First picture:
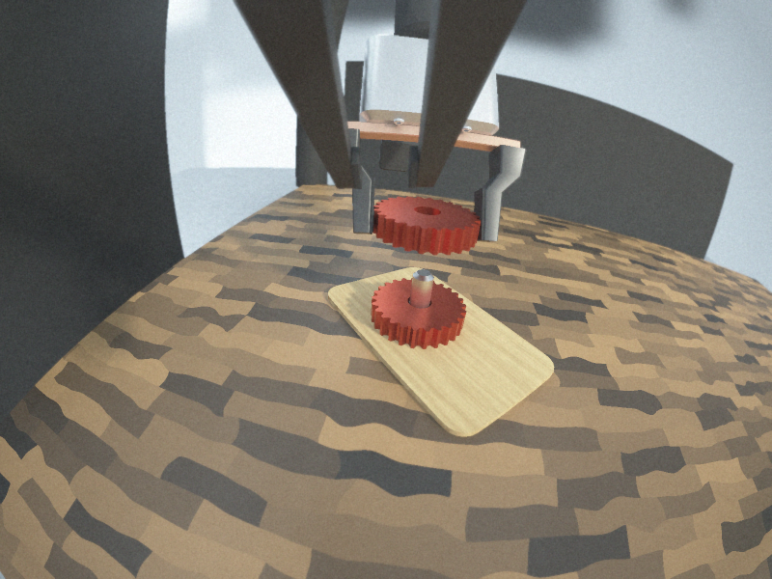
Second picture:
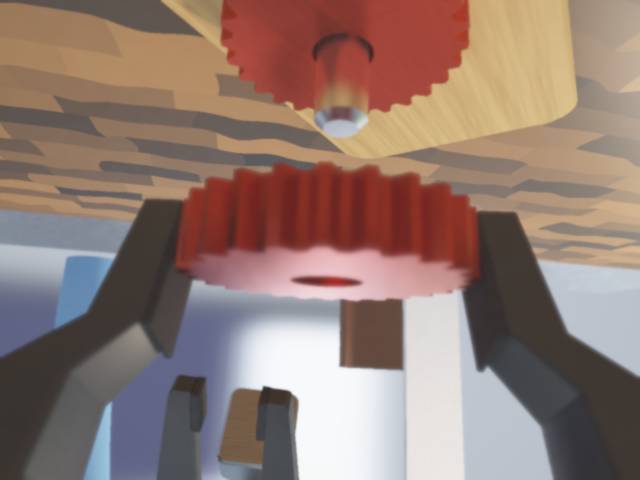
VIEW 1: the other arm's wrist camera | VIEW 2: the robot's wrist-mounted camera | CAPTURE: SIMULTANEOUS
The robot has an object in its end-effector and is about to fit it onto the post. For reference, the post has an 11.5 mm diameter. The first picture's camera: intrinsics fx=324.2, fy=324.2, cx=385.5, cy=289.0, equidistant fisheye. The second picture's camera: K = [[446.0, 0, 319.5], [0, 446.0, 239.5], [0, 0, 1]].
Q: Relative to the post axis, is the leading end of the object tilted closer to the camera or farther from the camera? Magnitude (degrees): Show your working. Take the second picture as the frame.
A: Leading end at (328, 220)
10 mm back along its center line: (326, 271)
If it were straight, that would be at (326, 271)
The difference has a component of 0.0 px farther from the camera
At about 0.98 px/mm, that's 0.0 / 0.98 = 0.0 mm
Its back end leans asin(0.0 / 10) = 0° that way
Answer: 0 degrees

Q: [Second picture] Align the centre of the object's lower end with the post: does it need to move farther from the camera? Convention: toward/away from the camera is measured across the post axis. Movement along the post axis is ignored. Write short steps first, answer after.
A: The second picture: leading end at (328, 220), post at (340, 129)
The first picture: leading end at (424, 232), post at (423, 272)
Let g be the gap along the axis, d the offset away from the second picture's camera, and s the offset to the right in the second picture
s ≈ -1.7 mm
In the second picture it looks 17.0 mm out along the axis: 0.88 g + 0.48 d = 17.0
In the first picture it looks 20.3 mm out along the axis: 0.89 g - 0.45 d + 0.1 s = 20.3
Solving: g = 21.2 mm, d = -3.5 mm
Answer: yes

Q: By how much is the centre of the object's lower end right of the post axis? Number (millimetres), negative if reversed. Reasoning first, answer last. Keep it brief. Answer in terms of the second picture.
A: Leading end at (328, 220), post at (340, 129)
Gap along the axis ≈ 21.3 mm
Pushed straight on, it lands at (332, 120)
Its miss has a component of 8.1 px left
Scale that way ≈ 4.82 px/mm
Offset = 8.1 / 4.82 = 1.7 mm
Answer: -1.7
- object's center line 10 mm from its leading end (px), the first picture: (427, 214)
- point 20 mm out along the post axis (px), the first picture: (428, 237)
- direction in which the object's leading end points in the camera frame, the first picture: [-0.07, 0.85, 0.52]
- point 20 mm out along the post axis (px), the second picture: (337, 219)
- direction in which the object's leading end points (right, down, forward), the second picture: [0.04, -0.97, 0.25]
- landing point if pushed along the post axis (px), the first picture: (419, 269)
